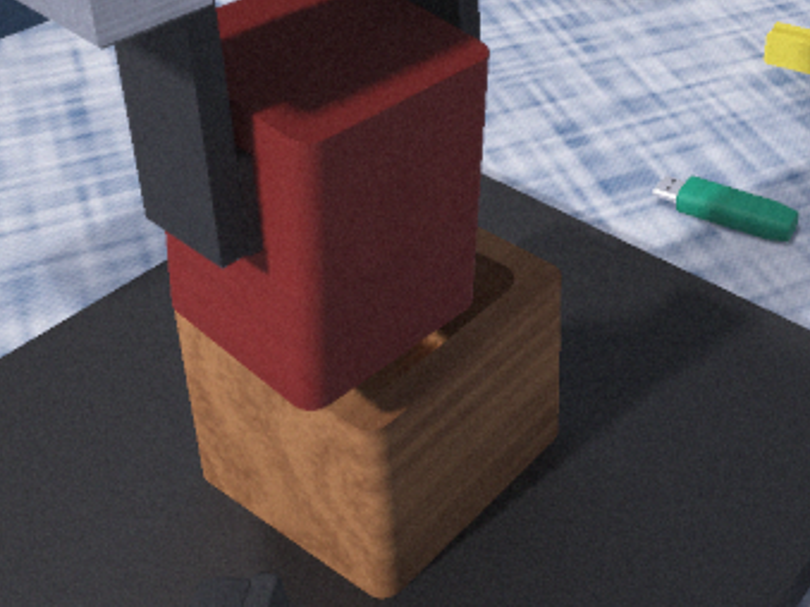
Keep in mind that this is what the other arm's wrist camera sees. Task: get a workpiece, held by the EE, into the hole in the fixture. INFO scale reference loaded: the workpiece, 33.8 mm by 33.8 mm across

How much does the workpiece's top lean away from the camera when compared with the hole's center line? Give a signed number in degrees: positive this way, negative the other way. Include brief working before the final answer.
If it were straight, the workpiece would be seen about 49° from end-on
It's seen about 47° from end-on
Its top leans 49 - 47 = 2° toward the camera, so its leading end points away from the camera
So: -2
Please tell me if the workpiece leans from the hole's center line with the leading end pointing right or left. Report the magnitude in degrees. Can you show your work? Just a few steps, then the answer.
Leading end at (326, 299)
30 mm back along its center line: (324, 146)
If it were straight, that would be at (310, 141)
The difference has a component of 13.8 px right
At about 7.28 px/mm, that's 13.8 / 7.28 = 1.9 mm
Its top leans asin(1.9 / 30) = 4° that way, so its leading end points left
So: 4° left
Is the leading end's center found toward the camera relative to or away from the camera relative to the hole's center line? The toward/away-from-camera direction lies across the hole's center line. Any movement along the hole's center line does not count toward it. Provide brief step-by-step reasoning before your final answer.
Leading end at (326, 299), hole at (374, 289)
Gap along the axis ≈ 11.2 mm
Pushed straight in, it lands at (331, 353)
Its miss has a component of 56.7 px toward the camera
Scale that way ≈ 4.05 px/mm
Offset = 56.7 / 4.05 = 14.0 mm
So: Toward
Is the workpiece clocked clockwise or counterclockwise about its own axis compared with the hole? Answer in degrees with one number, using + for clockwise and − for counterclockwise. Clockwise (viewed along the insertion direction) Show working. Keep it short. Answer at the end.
Across its leading end, its midline runs from (233, 357) to (408, 249)
Matched to the hole, that would run from (237, 360) to (404, 246)
So it's rolled about 3° clockwise
So: 3
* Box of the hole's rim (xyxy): [214, 199, 525, 399]
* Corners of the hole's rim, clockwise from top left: (214, 303), (376, 199), (525, 276), (372, 399)
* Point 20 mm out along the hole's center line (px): (367, 195)
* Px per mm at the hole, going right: 6.1
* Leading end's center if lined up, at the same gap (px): (370, 238)
